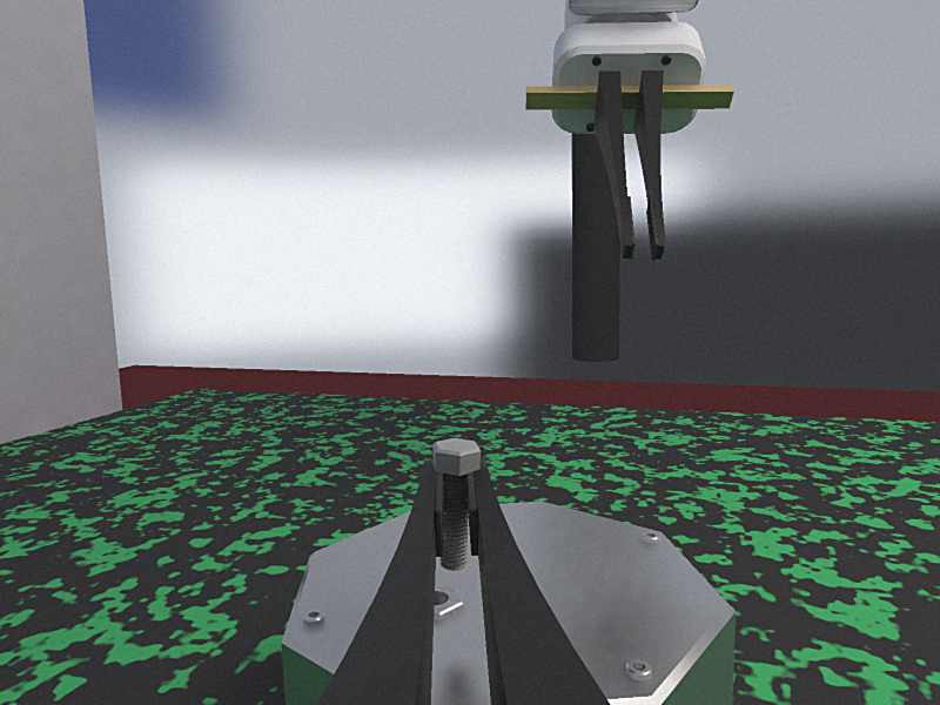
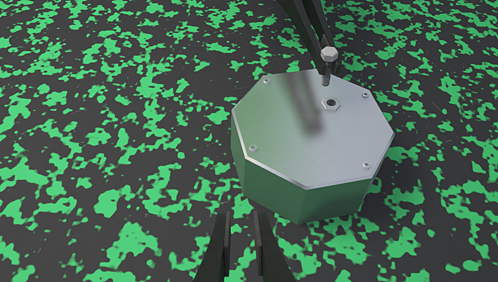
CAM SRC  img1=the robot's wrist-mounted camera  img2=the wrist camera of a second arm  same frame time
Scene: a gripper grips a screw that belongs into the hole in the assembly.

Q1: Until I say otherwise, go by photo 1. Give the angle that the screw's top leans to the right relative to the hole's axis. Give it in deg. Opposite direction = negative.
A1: 3
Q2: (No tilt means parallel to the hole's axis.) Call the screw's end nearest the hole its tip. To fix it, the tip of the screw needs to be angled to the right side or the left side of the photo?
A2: It needs to be angled to the right side.
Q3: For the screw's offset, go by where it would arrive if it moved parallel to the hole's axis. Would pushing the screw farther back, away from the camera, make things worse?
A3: No
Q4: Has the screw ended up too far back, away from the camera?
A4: No
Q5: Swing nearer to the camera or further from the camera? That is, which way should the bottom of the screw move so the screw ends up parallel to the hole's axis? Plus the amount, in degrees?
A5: 2° nearer
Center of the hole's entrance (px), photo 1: [434, 598]
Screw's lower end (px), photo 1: [453, 564]
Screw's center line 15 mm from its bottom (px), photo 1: [455, 499]
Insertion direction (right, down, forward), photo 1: [0.02, 0.99, 0.14]
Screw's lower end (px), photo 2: [324, 83]
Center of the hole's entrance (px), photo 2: [331, 102]
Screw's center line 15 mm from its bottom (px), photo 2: [327, 66]
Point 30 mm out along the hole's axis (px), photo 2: [340, 69]
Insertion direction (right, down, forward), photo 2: [-0.04, 0.64, 0.77]
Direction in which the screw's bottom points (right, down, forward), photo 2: [0.01, 0.66, 0.75]
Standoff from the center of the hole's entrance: 0.0115 m
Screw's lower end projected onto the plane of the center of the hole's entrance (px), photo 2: [322, 96]
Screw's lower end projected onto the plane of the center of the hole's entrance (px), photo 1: [454, 613]
